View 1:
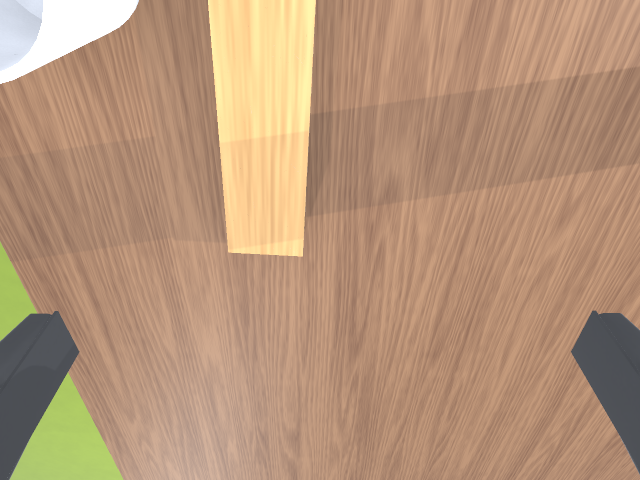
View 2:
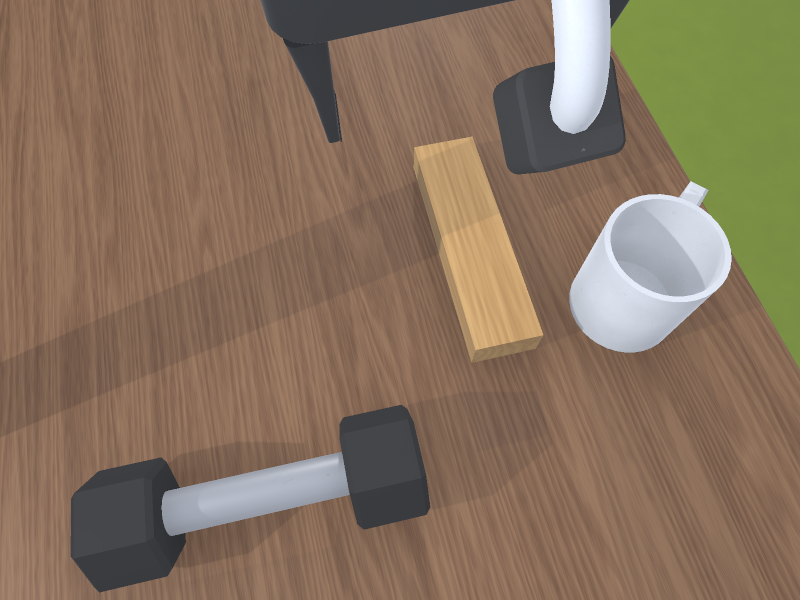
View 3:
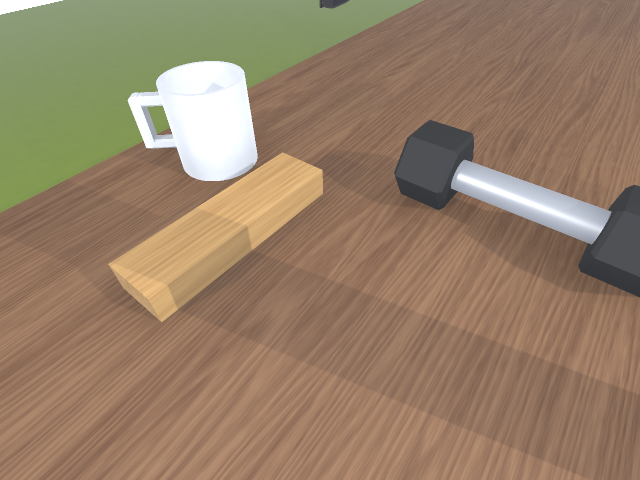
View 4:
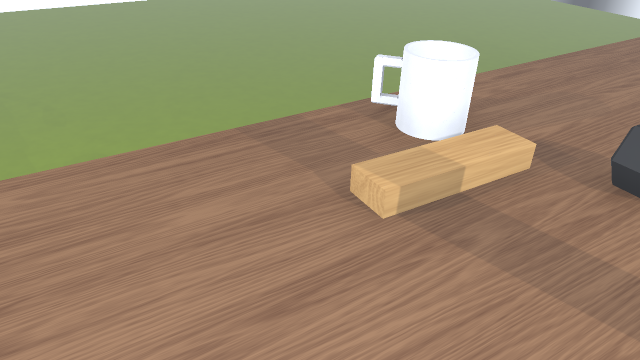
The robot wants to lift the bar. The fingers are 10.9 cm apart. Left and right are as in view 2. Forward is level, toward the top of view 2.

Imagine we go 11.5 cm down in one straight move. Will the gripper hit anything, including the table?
No.
